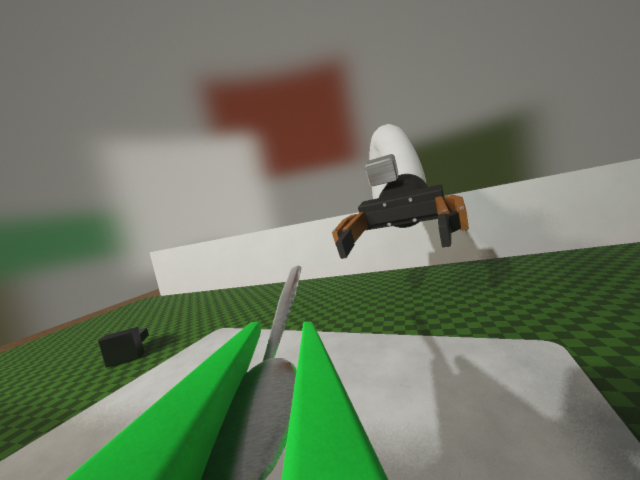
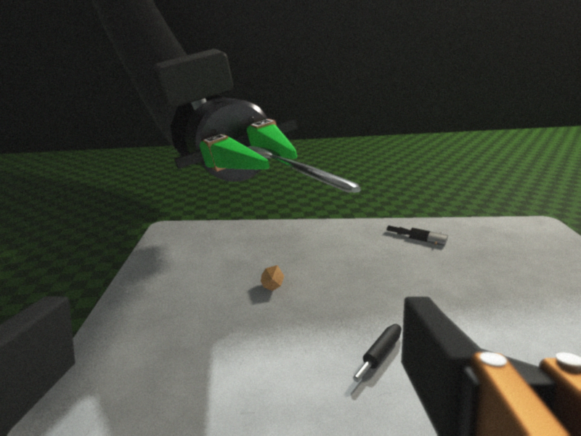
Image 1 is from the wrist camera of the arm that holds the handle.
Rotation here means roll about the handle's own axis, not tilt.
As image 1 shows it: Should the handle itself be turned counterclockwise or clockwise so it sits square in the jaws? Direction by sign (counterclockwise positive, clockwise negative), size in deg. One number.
-22.7

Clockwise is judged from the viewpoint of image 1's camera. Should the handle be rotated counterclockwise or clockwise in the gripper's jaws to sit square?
Clockwise
